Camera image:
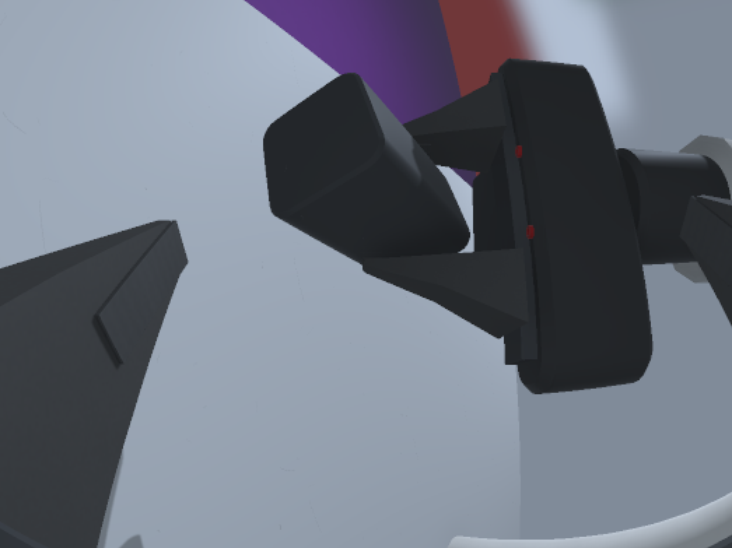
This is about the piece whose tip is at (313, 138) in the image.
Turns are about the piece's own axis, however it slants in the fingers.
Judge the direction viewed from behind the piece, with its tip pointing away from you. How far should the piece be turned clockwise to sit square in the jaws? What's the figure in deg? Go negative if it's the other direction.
-19
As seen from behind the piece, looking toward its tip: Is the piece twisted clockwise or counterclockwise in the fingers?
Clockwise
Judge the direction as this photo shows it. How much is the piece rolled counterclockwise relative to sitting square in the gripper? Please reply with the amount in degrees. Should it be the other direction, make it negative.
+19
